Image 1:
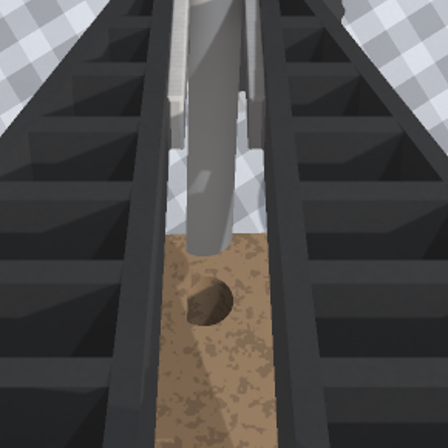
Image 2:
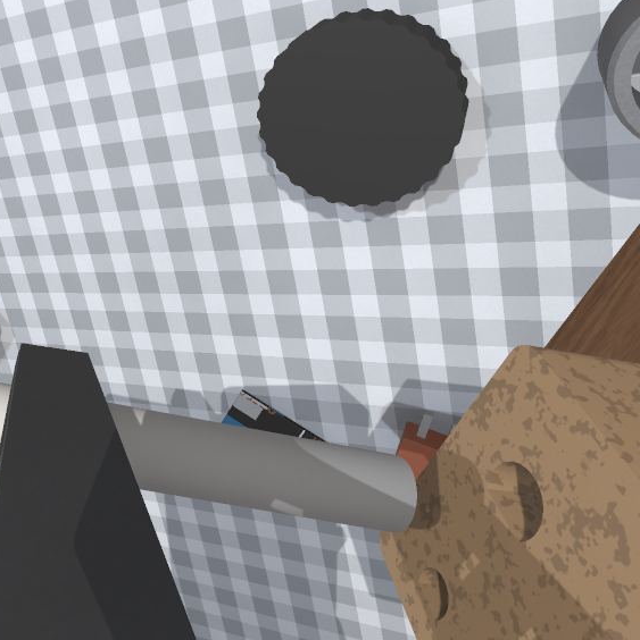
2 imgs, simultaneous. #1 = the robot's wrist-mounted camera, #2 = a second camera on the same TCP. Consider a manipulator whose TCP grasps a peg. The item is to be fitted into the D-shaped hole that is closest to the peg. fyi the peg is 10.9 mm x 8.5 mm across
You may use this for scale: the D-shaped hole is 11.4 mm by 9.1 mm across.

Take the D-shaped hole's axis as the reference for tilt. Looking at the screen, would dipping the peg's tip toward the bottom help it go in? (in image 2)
No
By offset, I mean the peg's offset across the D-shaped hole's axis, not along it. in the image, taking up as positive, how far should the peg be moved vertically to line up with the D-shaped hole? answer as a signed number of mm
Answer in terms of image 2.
+1.2 mm
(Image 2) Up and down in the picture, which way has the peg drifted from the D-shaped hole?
Down
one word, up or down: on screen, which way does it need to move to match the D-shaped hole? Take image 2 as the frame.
up
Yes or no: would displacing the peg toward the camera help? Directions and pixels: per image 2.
No
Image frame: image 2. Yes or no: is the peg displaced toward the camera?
Yes
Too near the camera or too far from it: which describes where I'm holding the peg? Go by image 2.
Too near the camera.
